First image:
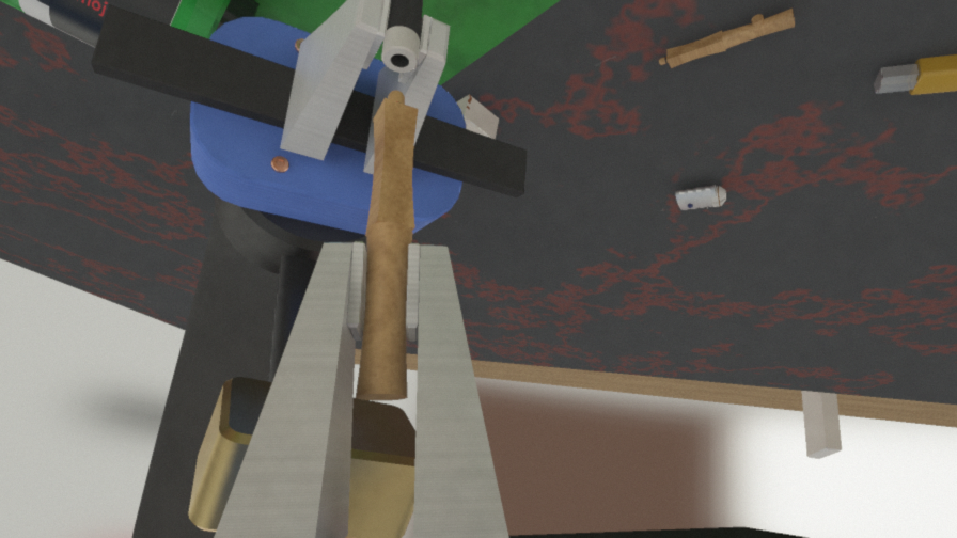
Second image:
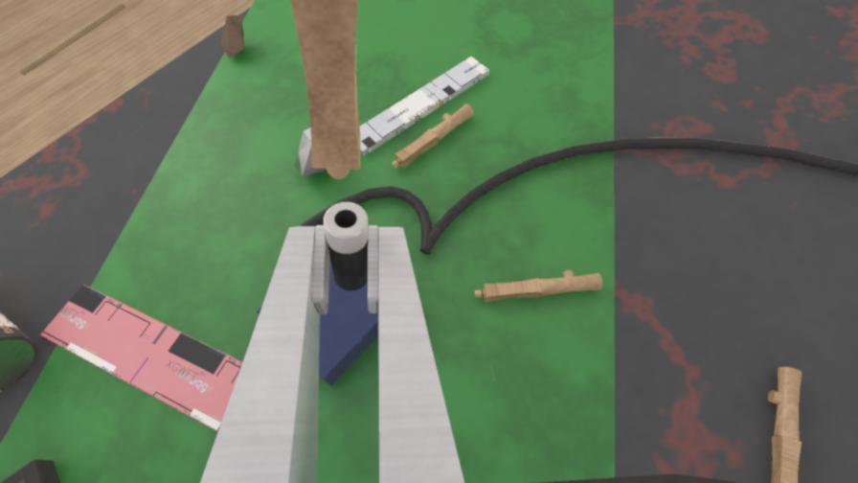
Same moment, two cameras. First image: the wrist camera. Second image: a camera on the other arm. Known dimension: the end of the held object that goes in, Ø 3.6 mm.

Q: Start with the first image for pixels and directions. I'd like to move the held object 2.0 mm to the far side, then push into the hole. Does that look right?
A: No. Tilt the held object's tail end 2 degrees left, pivoting on its tip. Then make that move, and slide it straight in.
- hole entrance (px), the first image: [399, 60]
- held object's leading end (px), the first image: [396, 94]
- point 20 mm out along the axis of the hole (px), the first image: [392, 136]
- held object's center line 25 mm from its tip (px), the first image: [391, 197]
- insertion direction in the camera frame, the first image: [0.02, -0.94, 0.35]
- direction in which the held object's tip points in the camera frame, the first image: [-0.02, -0.93, 0.37]
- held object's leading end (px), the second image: [338, 172]
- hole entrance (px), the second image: [345, 218]
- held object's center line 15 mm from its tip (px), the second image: [333, 100]
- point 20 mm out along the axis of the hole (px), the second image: [337, 143]
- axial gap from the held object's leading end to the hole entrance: 11.0 mm
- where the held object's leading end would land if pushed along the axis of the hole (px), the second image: [342, 210]
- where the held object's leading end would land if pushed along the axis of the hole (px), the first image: [400, 54]
